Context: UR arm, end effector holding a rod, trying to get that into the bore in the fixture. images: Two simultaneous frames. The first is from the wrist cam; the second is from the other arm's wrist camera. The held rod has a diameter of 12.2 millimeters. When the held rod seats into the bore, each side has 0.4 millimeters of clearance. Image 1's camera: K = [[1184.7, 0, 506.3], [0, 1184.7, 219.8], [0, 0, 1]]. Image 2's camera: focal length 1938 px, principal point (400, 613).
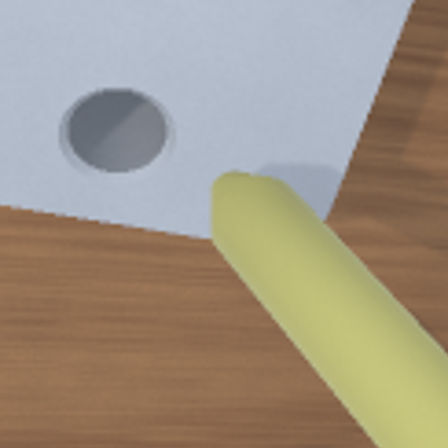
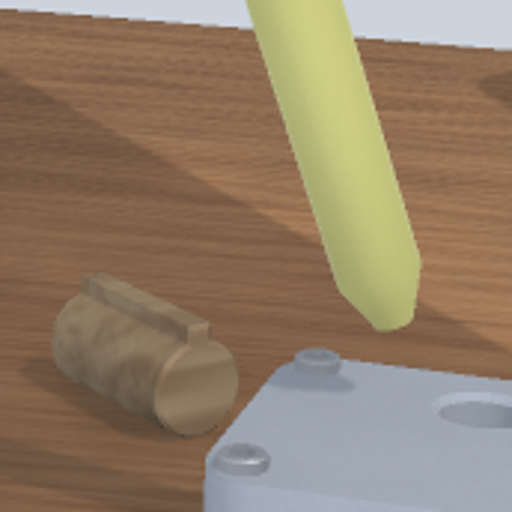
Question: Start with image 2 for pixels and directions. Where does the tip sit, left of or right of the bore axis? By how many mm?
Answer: 13.5 mm left
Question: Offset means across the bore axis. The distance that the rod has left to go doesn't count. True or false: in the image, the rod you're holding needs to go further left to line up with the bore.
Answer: False
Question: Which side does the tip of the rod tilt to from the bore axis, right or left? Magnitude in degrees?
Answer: 20° right
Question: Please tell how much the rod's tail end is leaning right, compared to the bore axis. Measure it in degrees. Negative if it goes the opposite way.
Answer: -20
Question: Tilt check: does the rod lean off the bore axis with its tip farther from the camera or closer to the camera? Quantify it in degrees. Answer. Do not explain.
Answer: 1° farther
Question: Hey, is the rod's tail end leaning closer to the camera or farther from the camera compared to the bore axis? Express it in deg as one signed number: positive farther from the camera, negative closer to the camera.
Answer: -1
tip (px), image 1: (229, 188)
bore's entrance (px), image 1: (118, 136)
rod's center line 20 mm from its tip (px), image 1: (303, 274)
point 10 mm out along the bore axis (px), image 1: (120, 177)
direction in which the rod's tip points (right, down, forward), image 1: [-0.59, -0.53, 0.60]
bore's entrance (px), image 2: (483, 409)
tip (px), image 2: (394, 323)
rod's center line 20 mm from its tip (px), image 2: (352, 186)
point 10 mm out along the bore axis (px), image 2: (489, 342)
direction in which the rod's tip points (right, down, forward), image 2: [0.29, 0.86, 0.42]
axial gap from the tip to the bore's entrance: 11.8 mm
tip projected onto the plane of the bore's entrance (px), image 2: (389, 403)
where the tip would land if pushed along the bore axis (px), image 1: (220, 141)
